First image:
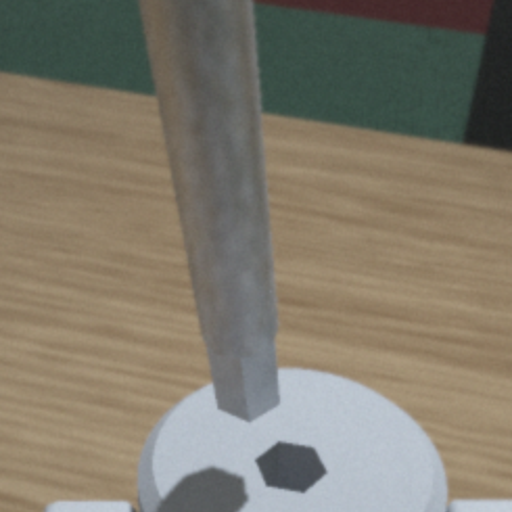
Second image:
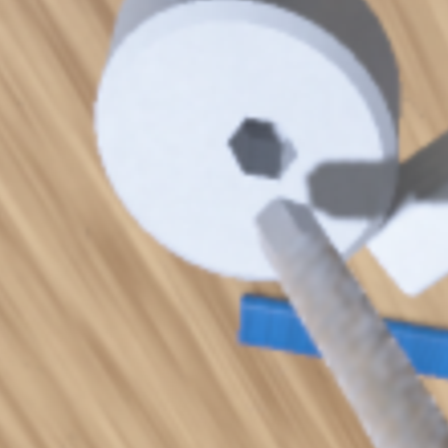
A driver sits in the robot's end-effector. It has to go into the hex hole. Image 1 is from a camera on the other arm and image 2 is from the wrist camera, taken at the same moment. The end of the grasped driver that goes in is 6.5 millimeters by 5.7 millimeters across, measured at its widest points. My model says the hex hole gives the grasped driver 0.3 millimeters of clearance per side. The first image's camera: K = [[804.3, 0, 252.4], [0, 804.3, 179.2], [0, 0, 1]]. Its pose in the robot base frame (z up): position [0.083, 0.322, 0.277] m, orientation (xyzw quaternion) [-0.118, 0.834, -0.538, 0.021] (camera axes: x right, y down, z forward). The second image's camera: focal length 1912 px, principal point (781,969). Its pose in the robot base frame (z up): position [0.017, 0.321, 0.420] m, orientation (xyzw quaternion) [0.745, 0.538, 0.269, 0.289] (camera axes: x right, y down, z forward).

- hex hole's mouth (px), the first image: (290,466)
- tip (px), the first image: (248,393)
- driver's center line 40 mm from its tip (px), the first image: (197,9)
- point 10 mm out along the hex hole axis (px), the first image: (295,381)
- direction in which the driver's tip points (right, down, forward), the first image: [0.07, 0.74, 0.67]
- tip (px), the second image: (283,225)
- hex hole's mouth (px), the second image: (262,149)
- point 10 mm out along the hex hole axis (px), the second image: (256,199)
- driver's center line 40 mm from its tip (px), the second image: (398,412)
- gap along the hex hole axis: 8.4 mm
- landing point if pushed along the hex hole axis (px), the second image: (288,183)
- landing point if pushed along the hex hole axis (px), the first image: (247,463)
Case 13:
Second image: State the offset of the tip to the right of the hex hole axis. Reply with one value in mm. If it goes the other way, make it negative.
2.9
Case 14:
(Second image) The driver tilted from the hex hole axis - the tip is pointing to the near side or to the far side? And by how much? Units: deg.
far side, 10°
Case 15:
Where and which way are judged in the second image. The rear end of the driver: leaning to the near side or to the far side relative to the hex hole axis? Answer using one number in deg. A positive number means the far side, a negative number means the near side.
-10
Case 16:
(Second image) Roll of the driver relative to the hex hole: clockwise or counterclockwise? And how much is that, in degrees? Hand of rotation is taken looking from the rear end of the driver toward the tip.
clockwise, 16°
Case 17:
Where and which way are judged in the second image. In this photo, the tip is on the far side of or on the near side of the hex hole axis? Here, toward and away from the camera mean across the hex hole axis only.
far side
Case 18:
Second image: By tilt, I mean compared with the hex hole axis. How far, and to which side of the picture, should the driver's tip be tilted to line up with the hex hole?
16° to the right
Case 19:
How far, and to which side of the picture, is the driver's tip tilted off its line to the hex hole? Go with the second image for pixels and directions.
16° to the left
